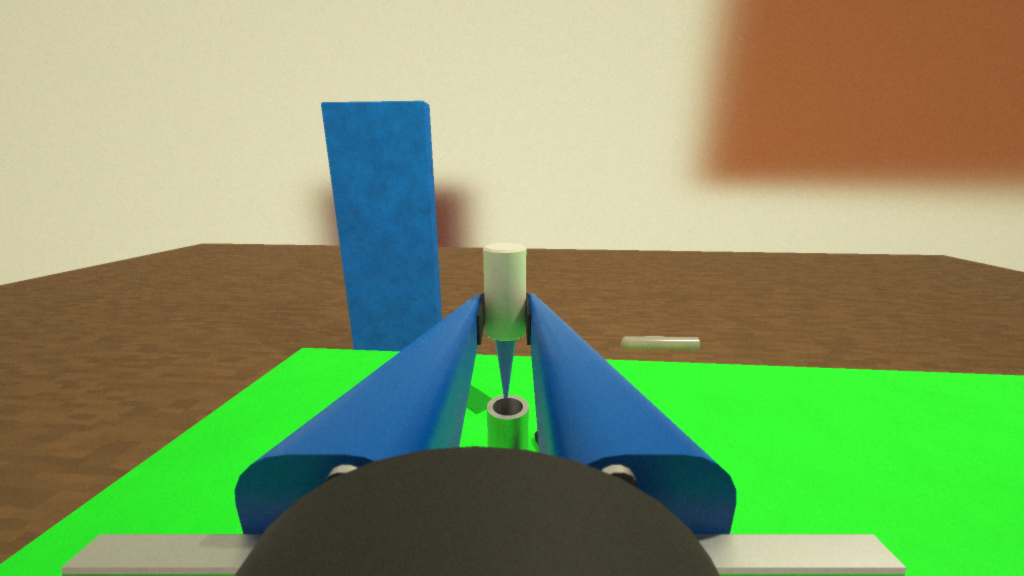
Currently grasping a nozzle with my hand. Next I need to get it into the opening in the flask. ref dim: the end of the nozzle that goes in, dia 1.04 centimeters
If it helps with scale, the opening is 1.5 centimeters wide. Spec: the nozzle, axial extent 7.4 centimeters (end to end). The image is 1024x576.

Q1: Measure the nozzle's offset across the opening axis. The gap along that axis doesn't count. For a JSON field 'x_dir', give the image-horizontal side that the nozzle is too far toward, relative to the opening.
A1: left
